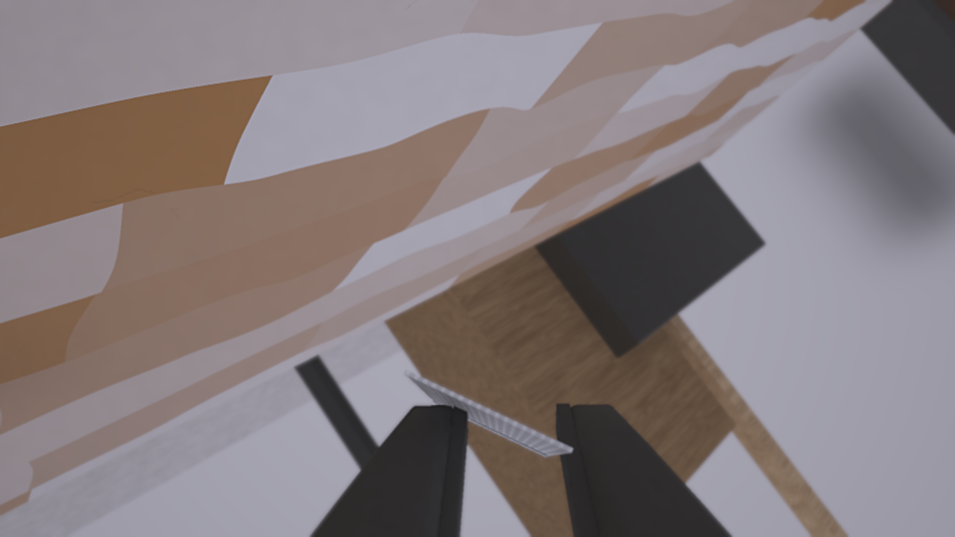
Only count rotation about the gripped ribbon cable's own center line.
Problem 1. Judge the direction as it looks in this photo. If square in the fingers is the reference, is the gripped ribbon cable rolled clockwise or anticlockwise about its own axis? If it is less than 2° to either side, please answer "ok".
Clockwise
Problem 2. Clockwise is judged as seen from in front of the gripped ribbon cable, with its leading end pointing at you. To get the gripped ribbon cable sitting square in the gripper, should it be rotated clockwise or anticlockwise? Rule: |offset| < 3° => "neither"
Clockwise
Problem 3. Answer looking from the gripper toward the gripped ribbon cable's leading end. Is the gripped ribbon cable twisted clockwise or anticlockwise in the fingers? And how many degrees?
25.2° clockwise
